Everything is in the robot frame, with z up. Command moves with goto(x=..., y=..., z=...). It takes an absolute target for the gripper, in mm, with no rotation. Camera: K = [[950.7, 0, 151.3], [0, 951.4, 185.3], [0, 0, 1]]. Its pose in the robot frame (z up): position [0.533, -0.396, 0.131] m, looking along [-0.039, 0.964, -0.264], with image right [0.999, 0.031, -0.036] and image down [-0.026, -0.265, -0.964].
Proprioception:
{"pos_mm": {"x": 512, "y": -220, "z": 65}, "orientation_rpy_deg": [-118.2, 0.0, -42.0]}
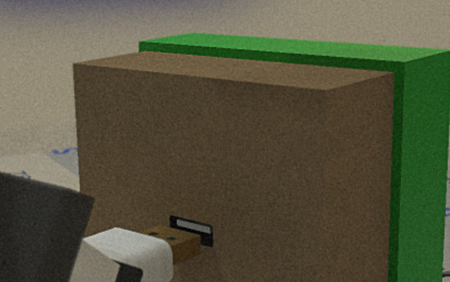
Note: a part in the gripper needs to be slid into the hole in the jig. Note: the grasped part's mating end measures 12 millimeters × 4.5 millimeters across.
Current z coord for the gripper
65 mm
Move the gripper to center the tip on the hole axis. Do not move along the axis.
goto(x=513, y=-220, z=66)
